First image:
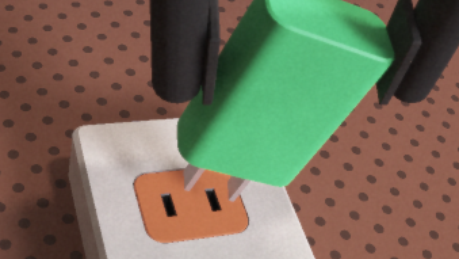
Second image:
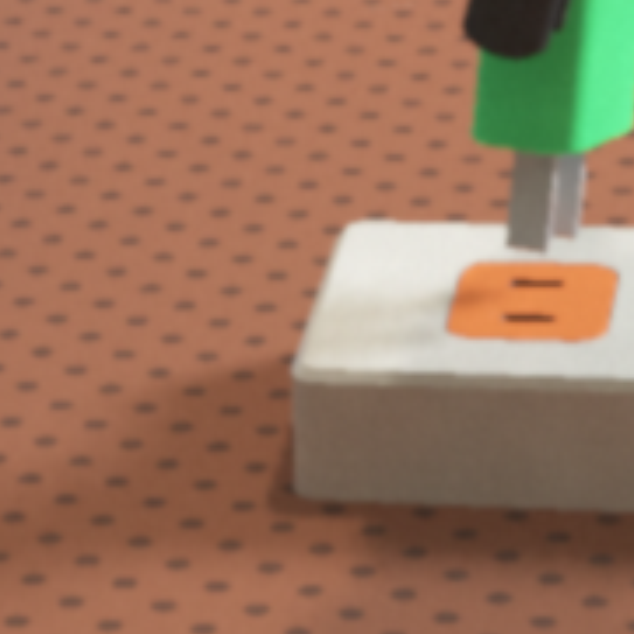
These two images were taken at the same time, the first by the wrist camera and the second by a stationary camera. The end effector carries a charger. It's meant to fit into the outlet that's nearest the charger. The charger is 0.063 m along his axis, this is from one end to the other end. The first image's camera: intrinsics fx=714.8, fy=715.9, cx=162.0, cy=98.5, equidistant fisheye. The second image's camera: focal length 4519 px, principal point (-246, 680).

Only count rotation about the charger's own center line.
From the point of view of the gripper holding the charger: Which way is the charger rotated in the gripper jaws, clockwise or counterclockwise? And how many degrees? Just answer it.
0 degrees

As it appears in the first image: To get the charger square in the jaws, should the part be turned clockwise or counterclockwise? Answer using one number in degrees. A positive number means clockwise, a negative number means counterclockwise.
0

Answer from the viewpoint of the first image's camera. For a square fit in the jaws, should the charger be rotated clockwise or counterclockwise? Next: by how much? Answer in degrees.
0 degrees
